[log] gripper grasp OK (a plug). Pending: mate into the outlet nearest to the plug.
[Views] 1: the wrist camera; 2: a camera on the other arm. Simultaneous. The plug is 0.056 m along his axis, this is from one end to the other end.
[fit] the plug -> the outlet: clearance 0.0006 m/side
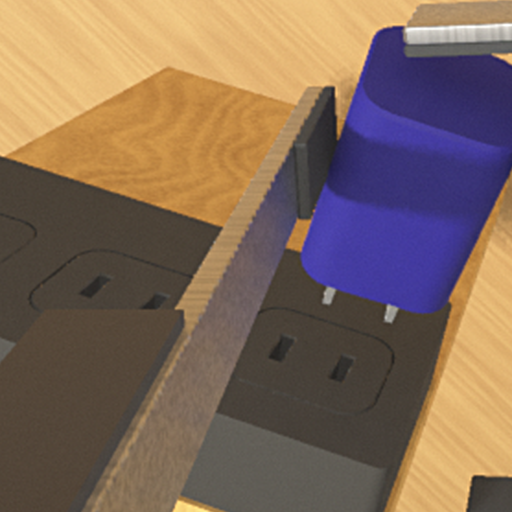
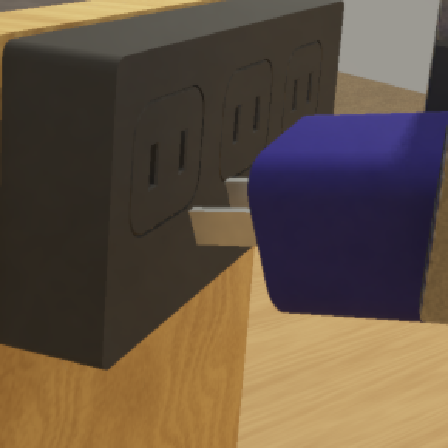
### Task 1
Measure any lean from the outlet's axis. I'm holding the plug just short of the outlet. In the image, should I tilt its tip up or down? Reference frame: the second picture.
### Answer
Up
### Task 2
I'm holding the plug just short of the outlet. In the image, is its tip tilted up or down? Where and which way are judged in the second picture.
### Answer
Down
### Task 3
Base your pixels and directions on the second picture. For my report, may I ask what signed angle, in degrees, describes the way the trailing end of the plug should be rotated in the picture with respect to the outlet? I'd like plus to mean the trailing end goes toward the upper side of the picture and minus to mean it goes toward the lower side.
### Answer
-9°
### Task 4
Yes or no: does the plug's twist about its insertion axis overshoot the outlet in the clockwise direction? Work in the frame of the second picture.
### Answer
No
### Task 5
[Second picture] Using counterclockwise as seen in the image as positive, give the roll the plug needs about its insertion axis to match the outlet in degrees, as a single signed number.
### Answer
-11
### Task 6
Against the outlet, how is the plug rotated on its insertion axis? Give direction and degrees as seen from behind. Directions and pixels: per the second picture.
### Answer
Anticlockwise 11°
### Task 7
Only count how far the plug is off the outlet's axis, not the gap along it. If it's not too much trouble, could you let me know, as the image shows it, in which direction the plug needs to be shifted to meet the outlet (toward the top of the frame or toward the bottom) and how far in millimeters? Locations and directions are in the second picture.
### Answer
Toward the top of the frame, 7.7 mm
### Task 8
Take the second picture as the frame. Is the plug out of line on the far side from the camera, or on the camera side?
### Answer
On the camera side, 3.5 mm.
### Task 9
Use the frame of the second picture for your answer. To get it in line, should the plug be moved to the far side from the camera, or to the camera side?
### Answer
To the far side from the camera, 3.5 mm.
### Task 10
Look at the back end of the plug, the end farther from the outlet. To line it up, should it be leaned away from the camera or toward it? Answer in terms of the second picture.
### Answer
Away
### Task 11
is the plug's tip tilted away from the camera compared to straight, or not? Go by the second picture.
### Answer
yes
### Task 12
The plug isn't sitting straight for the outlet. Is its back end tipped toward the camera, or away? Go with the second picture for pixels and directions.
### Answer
Toward
